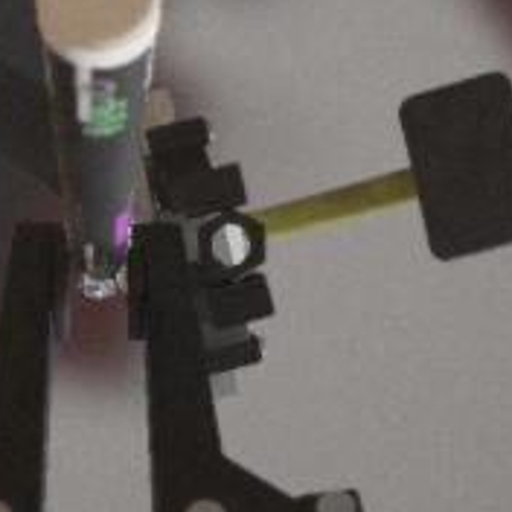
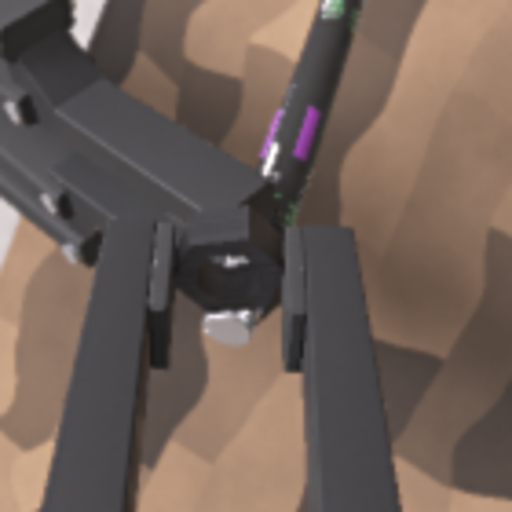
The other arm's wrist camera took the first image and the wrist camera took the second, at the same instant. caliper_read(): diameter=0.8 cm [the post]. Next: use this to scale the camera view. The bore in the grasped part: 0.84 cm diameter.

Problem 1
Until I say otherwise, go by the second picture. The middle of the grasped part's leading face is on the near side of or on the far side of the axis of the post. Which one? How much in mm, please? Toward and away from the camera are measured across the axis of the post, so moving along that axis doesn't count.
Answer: 26 mm to the near side

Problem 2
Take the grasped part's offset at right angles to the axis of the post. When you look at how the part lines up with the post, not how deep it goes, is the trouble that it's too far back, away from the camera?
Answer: No

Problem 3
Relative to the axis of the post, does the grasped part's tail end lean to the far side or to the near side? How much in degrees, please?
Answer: 8° to the near side

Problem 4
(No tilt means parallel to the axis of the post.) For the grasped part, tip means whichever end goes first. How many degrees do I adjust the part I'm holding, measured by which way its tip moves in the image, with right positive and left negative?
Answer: 13°

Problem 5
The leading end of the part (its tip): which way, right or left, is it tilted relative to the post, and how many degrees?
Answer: Left, 13°

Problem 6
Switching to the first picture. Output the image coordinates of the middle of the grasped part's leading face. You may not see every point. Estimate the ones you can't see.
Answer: x=233, y=245

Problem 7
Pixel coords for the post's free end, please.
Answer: x=98, y=277

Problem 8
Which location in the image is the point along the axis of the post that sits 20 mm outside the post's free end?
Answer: x=98, y=299

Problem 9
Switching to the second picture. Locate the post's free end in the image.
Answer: x=227, y=330

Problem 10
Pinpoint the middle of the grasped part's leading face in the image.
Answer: x=229, y=242

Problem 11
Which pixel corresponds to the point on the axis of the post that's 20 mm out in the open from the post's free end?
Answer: x=188, y=435

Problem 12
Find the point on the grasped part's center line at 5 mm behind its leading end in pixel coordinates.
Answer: x=228, y=268

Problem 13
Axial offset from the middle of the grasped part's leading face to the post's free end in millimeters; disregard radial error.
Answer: 5 mm

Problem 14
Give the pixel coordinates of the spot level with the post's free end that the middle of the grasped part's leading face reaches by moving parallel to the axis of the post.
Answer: x=239, y=215

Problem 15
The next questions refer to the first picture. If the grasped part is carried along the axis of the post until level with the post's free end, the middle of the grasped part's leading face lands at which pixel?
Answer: x=237, y=237
